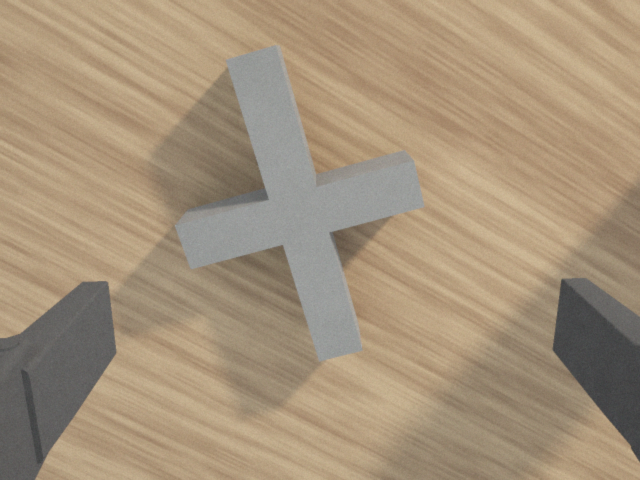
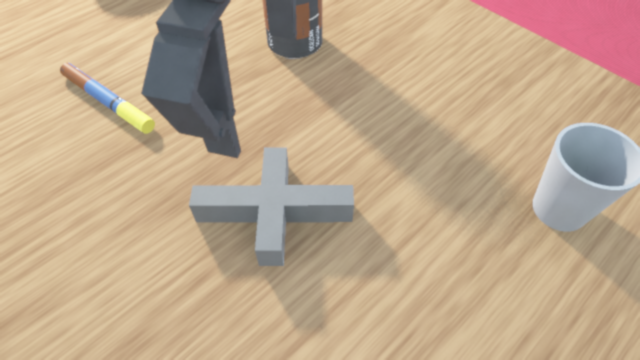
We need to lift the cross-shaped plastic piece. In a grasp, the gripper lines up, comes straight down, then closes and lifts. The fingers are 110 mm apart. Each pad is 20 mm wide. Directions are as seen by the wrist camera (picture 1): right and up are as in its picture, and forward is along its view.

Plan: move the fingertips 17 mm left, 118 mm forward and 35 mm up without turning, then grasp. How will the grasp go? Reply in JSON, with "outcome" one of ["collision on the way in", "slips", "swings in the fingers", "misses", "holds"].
{"outcome": "collision on the way in"}

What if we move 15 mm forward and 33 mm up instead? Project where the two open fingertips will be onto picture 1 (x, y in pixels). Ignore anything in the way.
[131, 191] and [535, 189]

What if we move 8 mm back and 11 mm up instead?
[100, 274] and [570, 271]

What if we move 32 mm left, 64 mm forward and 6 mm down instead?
[84, 310] and [395, 308]
